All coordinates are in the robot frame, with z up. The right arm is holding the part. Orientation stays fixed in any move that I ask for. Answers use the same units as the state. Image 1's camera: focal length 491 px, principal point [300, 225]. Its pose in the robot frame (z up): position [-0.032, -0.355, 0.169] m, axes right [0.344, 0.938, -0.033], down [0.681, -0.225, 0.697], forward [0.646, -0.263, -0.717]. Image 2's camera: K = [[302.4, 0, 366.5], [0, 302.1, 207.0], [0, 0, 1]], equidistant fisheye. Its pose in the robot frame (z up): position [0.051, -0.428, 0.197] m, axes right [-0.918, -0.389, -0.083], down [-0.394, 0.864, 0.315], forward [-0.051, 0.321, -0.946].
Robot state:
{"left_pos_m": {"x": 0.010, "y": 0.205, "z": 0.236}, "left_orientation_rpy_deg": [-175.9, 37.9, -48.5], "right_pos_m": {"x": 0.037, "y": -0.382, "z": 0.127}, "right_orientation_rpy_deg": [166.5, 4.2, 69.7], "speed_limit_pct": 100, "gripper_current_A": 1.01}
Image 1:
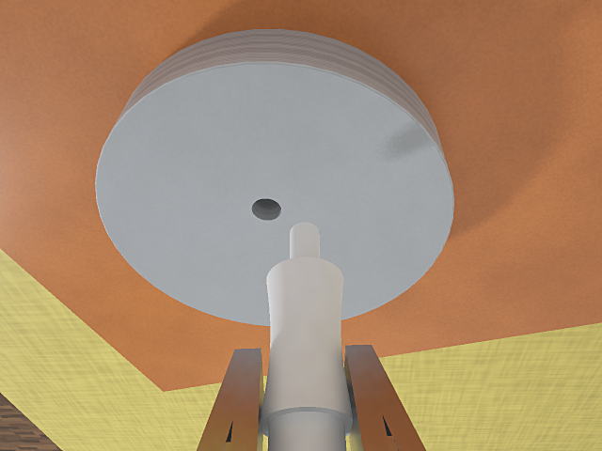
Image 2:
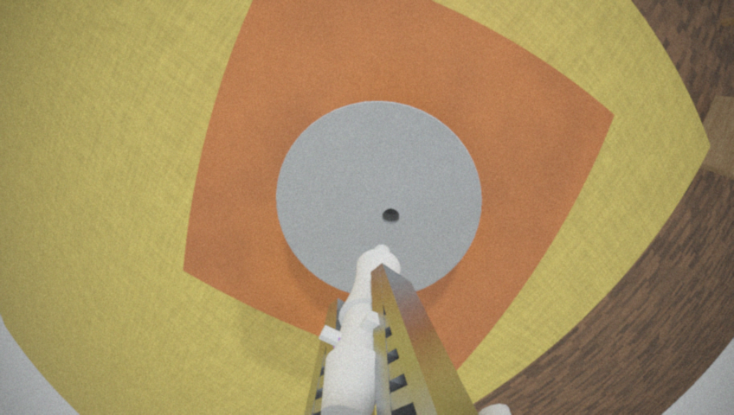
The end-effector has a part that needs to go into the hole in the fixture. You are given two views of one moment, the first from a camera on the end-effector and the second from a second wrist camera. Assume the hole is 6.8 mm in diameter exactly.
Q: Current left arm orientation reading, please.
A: [-175.9, 37.9, -48.5]

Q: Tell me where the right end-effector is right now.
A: {"x": 0.037, "y": -0.382, "z": 0.127}

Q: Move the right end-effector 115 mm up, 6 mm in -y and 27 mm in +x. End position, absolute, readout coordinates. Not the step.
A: {"x": 0.064, "y": -0.388, "z": 0.242}
